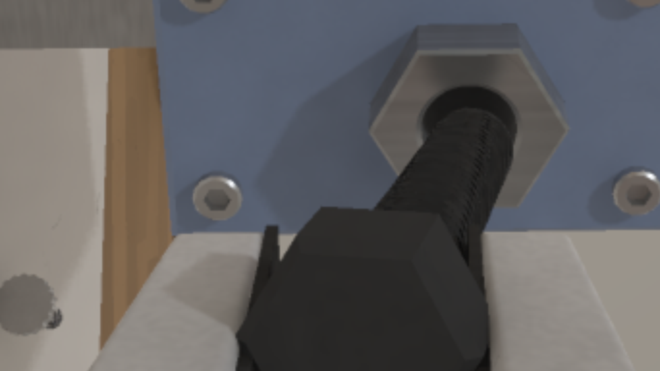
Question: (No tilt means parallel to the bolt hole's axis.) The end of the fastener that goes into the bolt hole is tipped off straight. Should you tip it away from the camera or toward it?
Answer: toward
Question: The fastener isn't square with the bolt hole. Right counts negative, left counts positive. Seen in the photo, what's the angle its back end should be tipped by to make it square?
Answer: -8°
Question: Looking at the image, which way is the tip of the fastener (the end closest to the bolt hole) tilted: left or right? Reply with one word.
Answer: right
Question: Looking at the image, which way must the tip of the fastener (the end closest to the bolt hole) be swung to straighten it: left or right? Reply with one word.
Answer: left
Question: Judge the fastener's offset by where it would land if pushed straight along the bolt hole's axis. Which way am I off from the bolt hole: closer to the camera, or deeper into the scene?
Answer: Closer to the camera.
